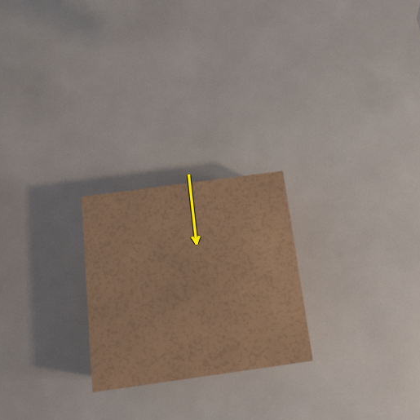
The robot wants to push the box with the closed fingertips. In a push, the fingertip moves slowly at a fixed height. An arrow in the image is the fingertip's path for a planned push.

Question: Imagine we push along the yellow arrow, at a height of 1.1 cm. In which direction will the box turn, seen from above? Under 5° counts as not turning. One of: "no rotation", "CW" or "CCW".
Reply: no rotation
